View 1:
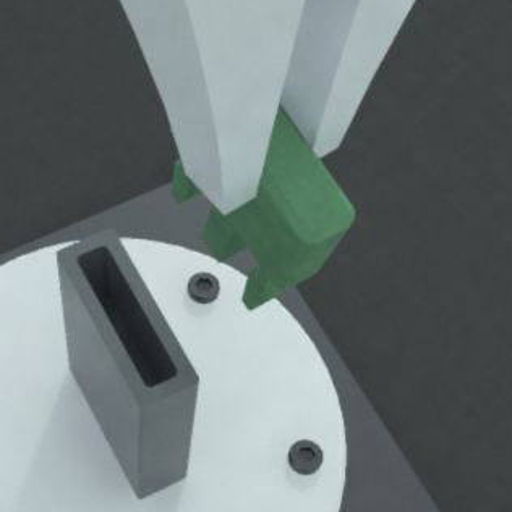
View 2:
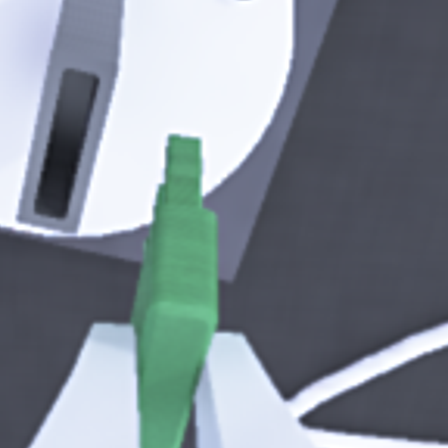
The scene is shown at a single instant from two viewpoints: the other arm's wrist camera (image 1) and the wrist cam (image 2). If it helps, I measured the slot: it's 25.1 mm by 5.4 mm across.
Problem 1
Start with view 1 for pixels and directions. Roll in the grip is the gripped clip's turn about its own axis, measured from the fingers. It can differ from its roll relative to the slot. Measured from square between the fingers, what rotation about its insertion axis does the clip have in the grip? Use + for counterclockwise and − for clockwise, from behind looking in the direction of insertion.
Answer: -3°

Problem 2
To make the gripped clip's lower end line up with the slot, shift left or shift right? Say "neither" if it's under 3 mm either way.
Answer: left

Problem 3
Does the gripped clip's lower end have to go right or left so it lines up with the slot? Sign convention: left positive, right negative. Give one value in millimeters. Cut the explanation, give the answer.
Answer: 13.8

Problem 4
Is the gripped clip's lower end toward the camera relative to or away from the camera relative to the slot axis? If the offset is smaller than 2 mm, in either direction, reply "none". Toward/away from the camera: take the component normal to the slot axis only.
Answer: away

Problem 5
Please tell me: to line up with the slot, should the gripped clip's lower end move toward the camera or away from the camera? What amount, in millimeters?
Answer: toward, 8.8 mm

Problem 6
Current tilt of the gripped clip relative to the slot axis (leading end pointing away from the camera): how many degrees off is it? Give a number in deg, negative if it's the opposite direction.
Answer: 8

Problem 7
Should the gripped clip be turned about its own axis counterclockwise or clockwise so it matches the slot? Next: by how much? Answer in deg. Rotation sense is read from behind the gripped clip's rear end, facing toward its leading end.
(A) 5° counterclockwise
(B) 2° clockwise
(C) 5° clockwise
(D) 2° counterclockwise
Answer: C

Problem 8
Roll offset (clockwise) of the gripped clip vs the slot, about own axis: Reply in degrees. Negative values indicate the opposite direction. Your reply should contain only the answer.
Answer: -5

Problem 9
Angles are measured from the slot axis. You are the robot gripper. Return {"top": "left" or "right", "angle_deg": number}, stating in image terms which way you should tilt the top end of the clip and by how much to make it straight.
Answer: {"top": "left", "angle_deg": 6}

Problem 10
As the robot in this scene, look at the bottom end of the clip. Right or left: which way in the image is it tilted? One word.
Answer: left
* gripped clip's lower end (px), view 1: [222, 243]
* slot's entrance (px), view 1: [125, 314]
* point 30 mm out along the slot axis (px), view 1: [125, 211]
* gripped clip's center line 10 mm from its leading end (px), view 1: [233, 218]
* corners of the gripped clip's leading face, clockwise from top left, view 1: [170, 191], [196, 177], [276, 296], [249, 312]
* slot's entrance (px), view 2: [64, 147]
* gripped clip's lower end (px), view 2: [171, 196]
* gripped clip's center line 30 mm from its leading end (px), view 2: [165, 353]
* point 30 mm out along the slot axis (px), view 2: [46, 257]
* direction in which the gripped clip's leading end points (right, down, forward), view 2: [0.08, -0.69, 0.72]
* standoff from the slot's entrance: 8.3 mm
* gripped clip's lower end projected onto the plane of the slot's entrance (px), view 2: [171, 169]
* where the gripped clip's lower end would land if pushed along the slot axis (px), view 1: [218, 270]
